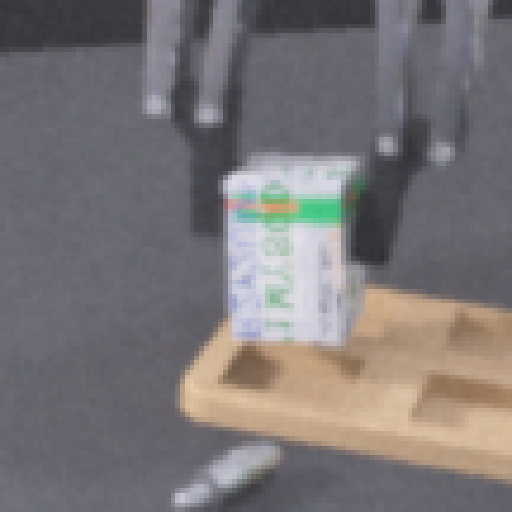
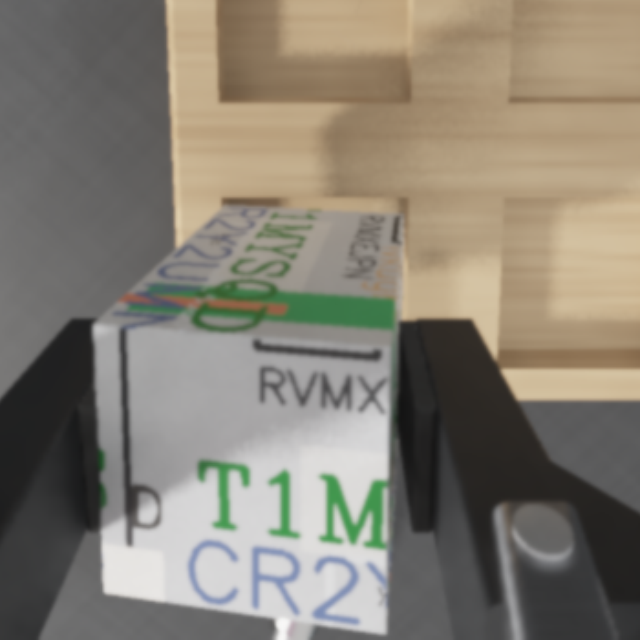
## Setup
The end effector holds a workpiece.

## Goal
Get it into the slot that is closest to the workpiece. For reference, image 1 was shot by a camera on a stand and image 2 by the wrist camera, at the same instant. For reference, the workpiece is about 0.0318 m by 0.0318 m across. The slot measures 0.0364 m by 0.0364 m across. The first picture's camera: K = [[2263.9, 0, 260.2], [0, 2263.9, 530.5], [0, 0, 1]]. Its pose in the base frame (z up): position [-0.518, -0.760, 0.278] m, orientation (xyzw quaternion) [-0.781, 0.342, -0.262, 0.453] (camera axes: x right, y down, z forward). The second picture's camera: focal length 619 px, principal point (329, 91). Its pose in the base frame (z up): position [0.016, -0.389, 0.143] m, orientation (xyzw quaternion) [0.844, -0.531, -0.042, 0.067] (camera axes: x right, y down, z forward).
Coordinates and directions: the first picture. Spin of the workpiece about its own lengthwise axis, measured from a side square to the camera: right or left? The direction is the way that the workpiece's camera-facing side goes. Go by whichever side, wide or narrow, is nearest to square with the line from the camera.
Left
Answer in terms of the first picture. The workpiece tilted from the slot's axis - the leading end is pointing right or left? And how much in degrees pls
8° right
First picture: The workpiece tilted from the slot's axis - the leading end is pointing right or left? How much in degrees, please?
8° right
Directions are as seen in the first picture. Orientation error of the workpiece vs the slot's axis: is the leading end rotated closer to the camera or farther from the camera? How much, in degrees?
4° closer
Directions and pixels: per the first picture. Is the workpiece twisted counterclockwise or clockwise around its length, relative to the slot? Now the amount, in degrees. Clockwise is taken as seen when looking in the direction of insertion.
0°
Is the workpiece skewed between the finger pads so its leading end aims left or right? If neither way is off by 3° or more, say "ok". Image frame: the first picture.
Right
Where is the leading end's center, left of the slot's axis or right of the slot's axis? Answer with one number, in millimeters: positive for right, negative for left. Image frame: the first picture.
0.5
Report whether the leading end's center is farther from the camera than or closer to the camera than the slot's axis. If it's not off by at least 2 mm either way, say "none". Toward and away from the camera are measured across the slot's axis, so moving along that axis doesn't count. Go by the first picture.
Farther
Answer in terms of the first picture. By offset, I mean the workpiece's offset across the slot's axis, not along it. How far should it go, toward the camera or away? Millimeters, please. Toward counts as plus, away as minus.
+4.2 mm
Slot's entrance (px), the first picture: (292, 371)
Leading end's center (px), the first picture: (300, 325)
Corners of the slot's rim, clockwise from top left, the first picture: (246, 337), (367, 360), (342, 407), (215, 383)
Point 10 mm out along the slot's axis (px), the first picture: (296, 339)
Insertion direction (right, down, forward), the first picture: [-0.10, 0.89, 0.45]
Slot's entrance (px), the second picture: (315, 285)
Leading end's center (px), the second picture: (312, 296)
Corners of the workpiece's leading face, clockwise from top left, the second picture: (224, 204), (404, 213), (401, 389), (227, 373)
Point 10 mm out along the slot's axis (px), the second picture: (314, 311)
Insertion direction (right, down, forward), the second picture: [0.00, -0.16, 0.99]
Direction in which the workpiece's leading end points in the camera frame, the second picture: [0.15, -0.10, 0.98]
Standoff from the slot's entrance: 12.6 mm
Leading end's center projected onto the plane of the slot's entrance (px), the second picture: (314, 265)
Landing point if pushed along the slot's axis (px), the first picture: (295, 366)
